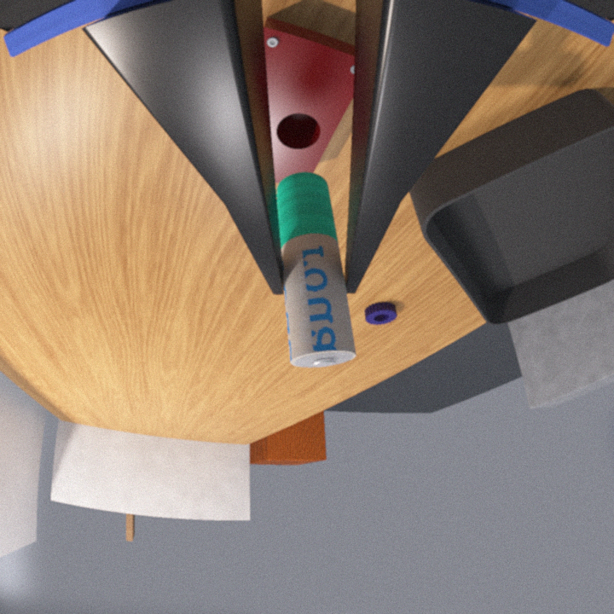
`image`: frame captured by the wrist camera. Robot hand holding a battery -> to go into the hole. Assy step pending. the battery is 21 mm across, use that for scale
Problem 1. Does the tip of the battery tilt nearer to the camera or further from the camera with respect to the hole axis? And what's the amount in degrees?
nearer, 8°
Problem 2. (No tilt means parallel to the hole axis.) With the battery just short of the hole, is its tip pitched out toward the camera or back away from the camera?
Out toward the camera
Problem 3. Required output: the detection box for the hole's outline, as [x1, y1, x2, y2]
[276, 113, 320, 149]
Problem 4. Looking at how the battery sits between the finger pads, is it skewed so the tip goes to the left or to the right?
left
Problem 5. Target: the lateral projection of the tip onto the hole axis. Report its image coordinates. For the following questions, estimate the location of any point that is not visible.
[300, 188]
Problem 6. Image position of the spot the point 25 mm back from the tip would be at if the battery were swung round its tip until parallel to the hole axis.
[304, 234]
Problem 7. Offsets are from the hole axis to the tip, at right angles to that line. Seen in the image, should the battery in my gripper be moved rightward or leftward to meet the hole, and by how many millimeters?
Leftward, 0.9 mm
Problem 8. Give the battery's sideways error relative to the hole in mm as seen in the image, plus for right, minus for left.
+0.9 mm
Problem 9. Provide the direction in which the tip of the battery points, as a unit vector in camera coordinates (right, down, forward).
[-0.11, -0.93, 0.36]
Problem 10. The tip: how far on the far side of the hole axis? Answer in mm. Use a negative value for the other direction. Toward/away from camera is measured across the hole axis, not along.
0.3
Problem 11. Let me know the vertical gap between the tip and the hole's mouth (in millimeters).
44.1 mm
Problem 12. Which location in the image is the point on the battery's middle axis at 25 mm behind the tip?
[308, 239]
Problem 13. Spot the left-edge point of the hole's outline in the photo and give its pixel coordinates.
[276, 132]
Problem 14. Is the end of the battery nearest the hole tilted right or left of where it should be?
left
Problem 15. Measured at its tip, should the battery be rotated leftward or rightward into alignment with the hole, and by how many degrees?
Rightward, 4°
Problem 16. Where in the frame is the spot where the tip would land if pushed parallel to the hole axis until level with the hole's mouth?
[300, 132]
